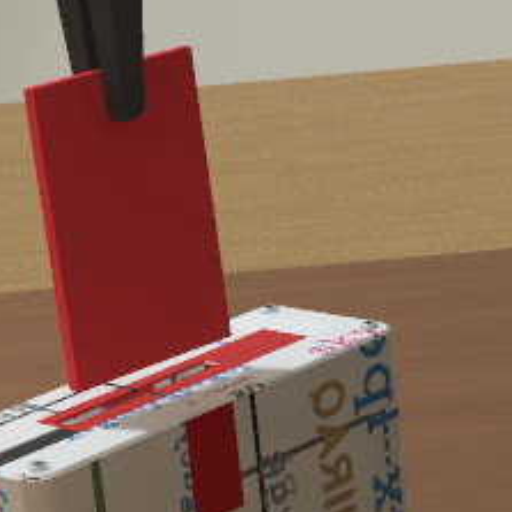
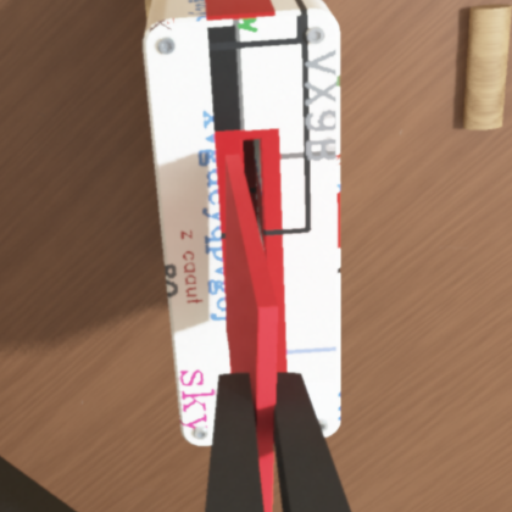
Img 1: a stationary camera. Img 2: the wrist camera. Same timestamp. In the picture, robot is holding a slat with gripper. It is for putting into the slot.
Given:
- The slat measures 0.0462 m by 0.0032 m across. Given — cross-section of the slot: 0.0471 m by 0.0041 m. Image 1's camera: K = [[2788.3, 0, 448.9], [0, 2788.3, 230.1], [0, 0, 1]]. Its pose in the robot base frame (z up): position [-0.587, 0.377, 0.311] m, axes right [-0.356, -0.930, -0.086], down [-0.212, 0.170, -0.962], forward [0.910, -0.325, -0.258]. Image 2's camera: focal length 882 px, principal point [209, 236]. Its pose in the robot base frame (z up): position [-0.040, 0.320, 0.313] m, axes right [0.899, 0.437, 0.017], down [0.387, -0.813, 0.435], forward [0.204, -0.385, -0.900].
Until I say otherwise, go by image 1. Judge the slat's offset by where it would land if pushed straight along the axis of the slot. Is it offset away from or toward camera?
Toward

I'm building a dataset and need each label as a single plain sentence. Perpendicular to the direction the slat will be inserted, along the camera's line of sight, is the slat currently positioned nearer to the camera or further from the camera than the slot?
It is positioned nearer to the camera.

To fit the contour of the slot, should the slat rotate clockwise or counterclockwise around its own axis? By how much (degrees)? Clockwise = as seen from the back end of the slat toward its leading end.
counterclockwise, 3.3 deg

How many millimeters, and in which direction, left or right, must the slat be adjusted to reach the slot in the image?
3.9 mm, left

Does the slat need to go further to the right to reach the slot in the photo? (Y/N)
N

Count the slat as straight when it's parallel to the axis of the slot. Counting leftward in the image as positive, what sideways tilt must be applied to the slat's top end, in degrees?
-1.5°

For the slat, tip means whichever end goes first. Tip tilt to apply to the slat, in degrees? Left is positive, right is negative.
+1.5°

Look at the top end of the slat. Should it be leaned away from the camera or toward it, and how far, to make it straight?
Toward the camera, 1.9 degrees

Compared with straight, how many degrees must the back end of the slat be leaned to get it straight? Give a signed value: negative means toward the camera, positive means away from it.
-1.9°

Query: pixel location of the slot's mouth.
[138, 392]

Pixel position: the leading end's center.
[152, 363]

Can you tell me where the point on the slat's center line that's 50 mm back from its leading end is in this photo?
[121, 149]

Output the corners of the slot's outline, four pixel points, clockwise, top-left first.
[57, 421], [203, 361], [216, 363], [69, 424]

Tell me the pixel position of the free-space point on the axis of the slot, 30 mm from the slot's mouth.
[123, 266]

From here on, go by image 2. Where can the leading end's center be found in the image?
[231, 245]

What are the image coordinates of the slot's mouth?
[255, 230]

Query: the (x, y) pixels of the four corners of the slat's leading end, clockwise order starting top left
[225, 154], [239, 154], [238, 327], [225, 328]

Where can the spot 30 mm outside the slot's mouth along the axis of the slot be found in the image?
[264, 289]

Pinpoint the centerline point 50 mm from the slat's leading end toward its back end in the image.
[253, 363]

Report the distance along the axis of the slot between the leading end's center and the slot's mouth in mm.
7.9 mm

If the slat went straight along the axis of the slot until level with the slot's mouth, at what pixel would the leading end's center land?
[230, 231]

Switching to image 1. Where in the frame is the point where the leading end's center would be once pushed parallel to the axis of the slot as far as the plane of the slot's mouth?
[156, 395]

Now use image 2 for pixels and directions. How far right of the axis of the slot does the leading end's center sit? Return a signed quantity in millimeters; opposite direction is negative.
-6.1

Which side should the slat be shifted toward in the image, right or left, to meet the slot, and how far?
Right, 6.1 mm
